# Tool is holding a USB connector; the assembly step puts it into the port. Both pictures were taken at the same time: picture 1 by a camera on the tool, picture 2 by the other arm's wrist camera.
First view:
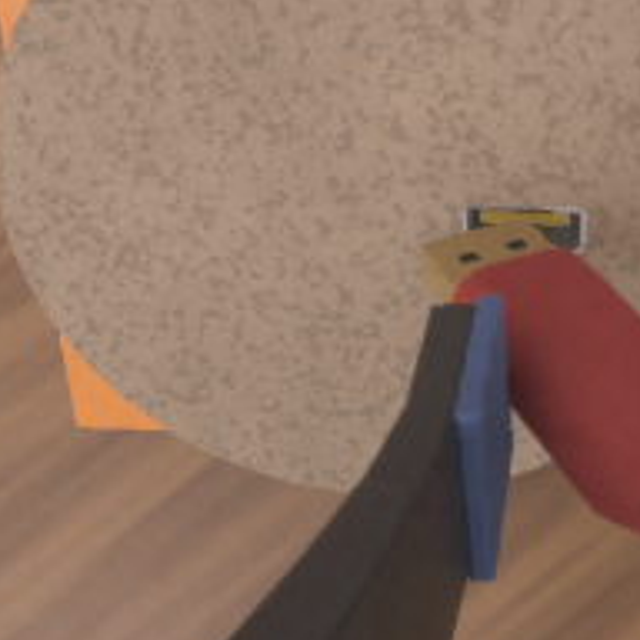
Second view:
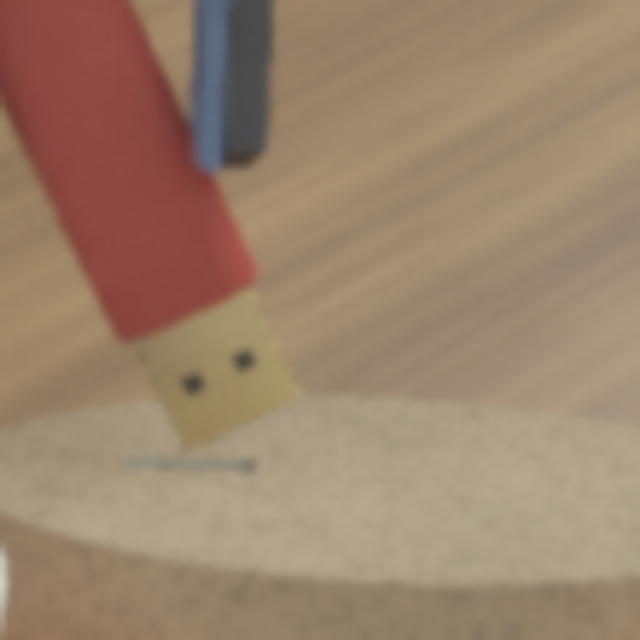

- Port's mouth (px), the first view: (523, 229)
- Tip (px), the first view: (474, 248)
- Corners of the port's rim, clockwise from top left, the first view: (466, 207), (581, 211), (581, 250), (467, 246)
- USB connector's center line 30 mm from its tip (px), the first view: (597, 384)
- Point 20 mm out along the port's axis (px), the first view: (509, 332)
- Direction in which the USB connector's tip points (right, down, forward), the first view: [-0.40, -0.42, 0.81]
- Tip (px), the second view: (242, 420)
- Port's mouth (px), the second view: (188, 464)
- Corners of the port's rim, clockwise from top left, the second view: (124, 457), (253, 461), (254, 472), (123, 467)
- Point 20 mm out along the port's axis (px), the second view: (196, 255)
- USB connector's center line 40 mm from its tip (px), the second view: (58, 36)
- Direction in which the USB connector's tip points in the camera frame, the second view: [0.42, 0.88, 0.21]
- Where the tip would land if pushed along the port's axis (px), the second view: (240, 466)
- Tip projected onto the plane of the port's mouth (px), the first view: (478, 226)
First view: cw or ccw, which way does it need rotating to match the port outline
cw
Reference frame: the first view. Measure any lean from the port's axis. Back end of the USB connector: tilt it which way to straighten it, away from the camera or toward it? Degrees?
Away from the camera, 9°
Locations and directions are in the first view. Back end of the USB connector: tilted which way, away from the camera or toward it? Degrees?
Toward the camera, 9°
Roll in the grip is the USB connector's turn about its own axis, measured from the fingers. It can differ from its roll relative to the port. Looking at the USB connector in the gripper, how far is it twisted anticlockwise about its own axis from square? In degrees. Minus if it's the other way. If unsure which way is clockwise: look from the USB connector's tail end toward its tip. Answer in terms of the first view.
1
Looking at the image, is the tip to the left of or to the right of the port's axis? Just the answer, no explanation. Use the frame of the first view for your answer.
Left
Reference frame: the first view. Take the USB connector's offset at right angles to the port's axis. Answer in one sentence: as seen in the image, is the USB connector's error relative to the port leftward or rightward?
Its error is leftward.
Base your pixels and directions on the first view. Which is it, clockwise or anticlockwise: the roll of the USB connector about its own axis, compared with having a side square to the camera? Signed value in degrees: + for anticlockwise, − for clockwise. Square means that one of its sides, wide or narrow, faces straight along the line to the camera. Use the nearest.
-32
